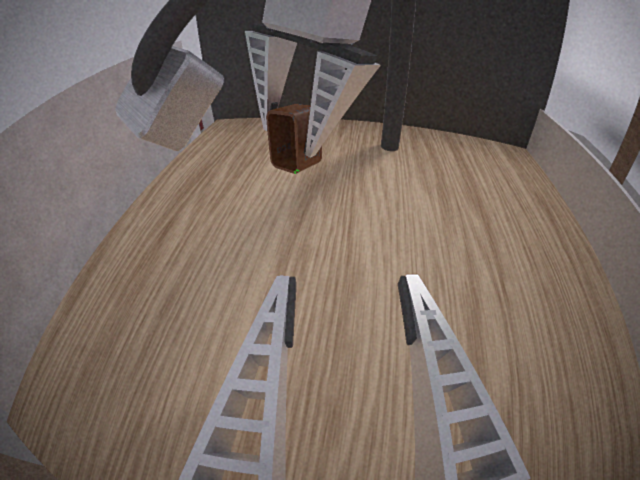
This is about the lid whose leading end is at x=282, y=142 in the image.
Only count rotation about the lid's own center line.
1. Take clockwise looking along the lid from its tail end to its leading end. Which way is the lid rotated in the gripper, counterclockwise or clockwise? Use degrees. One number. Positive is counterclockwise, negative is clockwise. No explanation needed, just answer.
-17
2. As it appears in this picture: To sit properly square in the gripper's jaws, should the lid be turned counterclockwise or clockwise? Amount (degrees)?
17° clockwise
